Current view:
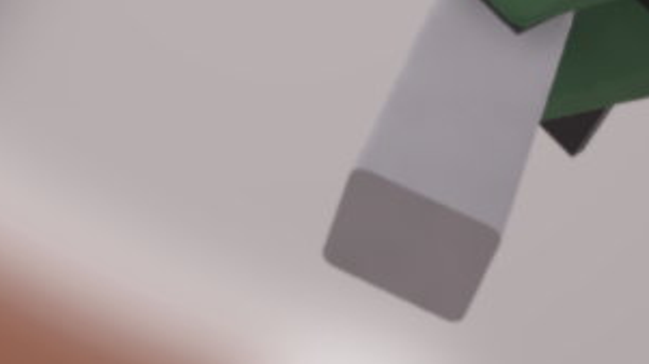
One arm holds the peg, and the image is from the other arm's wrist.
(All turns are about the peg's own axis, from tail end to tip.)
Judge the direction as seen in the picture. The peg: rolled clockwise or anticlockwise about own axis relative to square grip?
Anticlockwise
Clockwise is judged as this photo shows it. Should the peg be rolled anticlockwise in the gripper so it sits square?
No
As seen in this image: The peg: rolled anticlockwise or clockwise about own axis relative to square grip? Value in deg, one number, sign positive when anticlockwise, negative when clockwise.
+5
